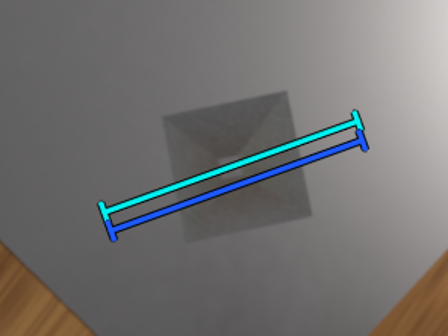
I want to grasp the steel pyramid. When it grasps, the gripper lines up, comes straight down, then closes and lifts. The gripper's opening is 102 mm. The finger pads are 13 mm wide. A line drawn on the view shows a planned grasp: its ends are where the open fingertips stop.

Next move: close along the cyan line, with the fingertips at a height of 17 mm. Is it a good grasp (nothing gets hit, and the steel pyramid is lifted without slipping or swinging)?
No
